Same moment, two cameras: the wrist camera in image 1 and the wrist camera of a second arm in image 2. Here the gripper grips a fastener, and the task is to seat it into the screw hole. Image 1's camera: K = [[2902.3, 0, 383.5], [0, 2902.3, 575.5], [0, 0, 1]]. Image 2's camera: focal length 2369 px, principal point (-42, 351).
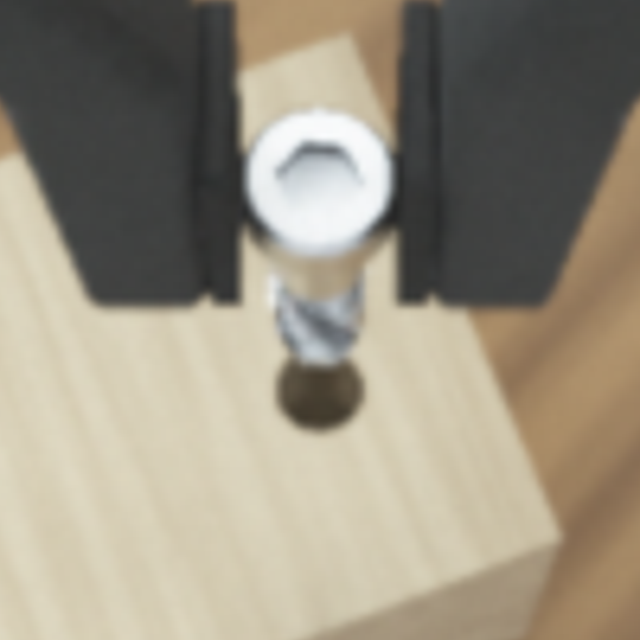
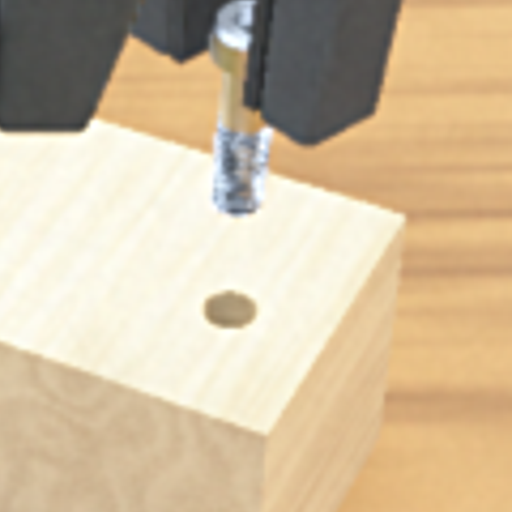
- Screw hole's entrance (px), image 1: (319, 389)
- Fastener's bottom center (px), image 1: (319, 323)
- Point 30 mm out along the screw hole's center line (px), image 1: (319, 227)
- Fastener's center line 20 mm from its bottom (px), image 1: (318, 177)
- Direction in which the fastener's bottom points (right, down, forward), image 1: [-0.02, 0.27, 0.96]
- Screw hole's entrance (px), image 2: (229, 309)
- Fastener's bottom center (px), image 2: (235, 203)
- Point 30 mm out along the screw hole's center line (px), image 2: (243, 58)
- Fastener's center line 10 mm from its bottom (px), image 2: (245, 115)
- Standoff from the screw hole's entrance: 13.4 mm
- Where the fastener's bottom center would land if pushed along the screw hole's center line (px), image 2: (230, 309)
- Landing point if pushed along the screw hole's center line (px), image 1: (319, 388)

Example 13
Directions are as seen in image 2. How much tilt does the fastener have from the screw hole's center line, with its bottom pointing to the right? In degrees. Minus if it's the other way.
-3

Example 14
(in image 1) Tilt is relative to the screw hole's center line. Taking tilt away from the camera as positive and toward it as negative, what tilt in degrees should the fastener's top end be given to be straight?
-4°

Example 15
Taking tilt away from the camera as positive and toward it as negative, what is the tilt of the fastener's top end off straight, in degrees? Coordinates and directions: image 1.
+4°
